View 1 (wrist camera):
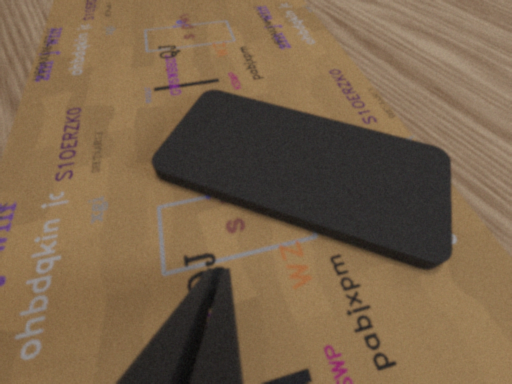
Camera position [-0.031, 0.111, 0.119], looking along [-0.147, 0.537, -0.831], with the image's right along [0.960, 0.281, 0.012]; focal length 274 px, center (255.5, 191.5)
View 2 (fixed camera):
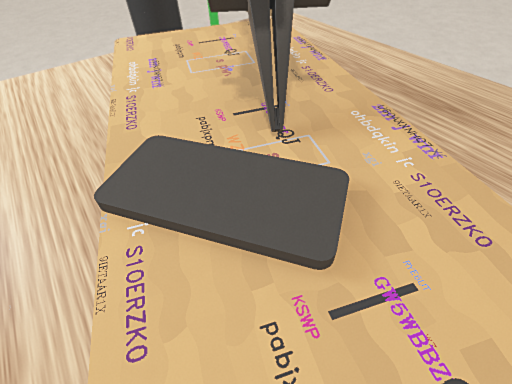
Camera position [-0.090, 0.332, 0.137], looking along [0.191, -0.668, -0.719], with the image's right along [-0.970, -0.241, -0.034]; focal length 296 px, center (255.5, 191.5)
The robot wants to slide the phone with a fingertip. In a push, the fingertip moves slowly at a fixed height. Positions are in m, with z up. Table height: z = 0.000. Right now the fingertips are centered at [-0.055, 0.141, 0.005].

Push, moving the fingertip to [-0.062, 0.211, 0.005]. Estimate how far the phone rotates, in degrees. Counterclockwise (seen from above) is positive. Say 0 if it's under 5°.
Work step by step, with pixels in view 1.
The push goes from [219, 275] to [250, 150].
In view 1, it goes mostly up.
The center of mass is at [301, 163].
The push's line passes left of the center of mass.
Pushing up, left of the center of mass, turns it clockwise.
Answer: -23
